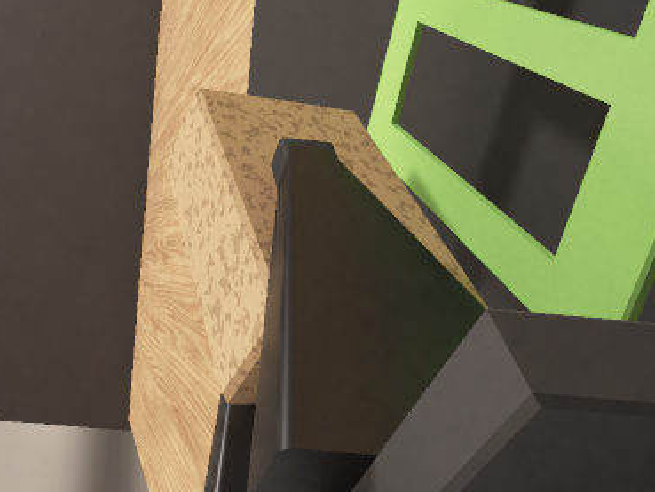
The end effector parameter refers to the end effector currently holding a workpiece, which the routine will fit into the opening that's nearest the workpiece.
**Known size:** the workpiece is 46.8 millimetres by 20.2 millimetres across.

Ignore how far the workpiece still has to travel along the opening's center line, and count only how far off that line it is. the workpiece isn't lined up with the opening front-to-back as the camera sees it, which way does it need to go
back, away from the camera

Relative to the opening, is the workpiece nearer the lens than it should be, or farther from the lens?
Nearer

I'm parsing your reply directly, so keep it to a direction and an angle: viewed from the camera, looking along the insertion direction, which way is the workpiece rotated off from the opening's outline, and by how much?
clockwise 17°

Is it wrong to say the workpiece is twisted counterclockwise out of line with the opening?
Yes

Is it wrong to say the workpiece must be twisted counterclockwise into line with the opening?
No

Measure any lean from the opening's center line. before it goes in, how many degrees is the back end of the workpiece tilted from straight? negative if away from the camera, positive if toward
+12°

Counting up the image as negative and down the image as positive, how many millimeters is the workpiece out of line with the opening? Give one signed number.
-5.3 mm
